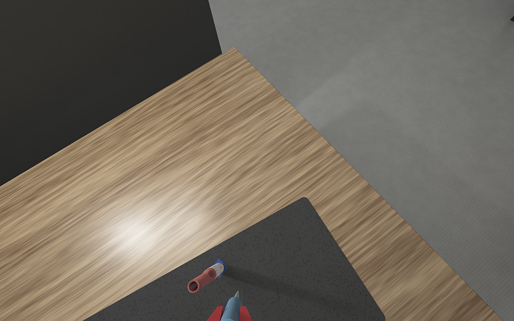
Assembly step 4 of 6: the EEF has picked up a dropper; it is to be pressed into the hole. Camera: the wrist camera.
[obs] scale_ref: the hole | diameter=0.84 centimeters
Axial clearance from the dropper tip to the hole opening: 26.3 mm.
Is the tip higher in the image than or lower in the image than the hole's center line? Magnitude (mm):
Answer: Higher, 1 mm
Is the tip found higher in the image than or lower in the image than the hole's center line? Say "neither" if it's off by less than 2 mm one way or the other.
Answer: neither
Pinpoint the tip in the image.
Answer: [238, 291]
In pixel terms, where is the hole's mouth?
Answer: [193, 286]
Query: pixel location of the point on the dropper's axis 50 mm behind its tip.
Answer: [234, 306]
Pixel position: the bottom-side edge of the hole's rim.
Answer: [193, 291]
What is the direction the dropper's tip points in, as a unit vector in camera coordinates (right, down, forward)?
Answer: [0.00, 0.33, 0.94]
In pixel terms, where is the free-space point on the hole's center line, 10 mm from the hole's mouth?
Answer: [190, 288]
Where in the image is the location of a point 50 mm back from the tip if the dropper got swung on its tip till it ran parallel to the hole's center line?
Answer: [232, 307]
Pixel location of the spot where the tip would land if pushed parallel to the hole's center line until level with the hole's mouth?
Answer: [240, 285]
